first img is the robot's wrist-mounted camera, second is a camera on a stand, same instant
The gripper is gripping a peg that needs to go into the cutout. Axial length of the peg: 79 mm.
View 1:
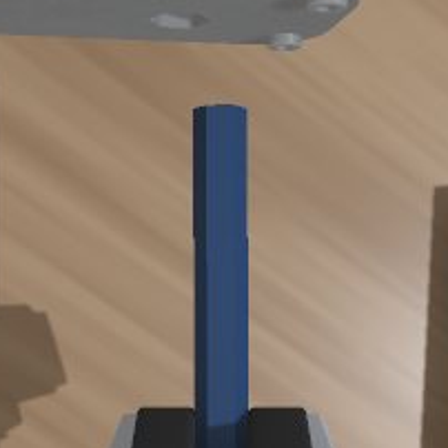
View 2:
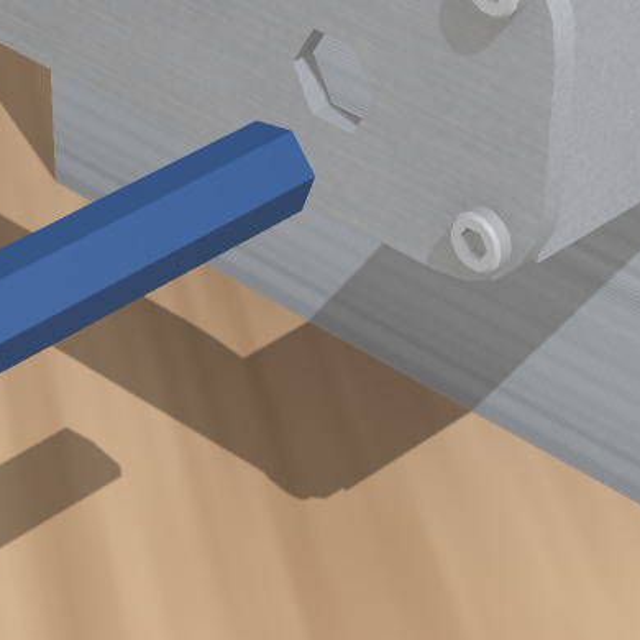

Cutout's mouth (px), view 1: x=179, y=20
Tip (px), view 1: x=220, y=108
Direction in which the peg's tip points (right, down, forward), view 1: [-0.01, -1.00, 0.00]
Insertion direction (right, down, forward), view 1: [0.00, -1.00, 0.01]
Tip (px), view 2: x=279, y=165
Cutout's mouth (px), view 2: x=333, y=81
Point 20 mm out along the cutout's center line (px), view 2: x=153, y=170
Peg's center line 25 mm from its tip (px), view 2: x=36, y=291
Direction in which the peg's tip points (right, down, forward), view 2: [0.66, -0.43, 0.62]
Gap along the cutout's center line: 12 mm
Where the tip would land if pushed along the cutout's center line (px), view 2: x=385, y=110
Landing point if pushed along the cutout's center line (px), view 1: x=220, y=23
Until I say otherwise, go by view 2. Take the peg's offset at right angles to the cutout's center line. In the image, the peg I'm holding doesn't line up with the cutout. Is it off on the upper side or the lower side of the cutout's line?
lower
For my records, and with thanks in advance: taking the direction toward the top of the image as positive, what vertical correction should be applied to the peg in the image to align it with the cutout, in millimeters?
+4 mm
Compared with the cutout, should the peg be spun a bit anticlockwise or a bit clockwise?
clockwise
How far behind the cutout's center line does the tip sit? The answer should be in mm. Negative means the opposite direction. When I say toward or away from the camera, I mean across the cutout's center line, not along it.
-4
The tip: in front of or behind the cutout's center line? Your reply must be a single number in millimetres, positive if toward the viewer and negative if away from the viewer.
4
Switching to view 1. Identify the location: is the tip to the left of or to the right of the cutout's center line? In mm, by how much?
Right, 6 mm
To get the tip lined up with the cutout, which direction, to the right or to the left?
Left
